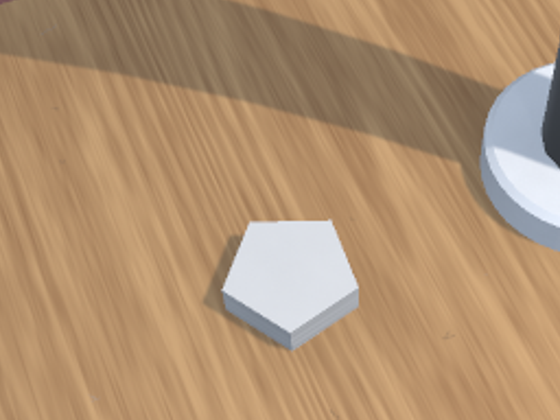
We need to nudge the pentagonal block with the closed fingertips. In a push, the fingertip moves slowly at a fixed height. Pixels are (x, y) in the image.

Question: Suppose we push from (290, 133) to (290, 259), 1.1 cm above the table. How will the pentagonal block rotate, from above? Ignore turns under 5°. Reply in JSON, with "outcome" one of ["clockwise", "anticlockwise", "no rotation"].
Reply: {"outcome": "no rotation"}
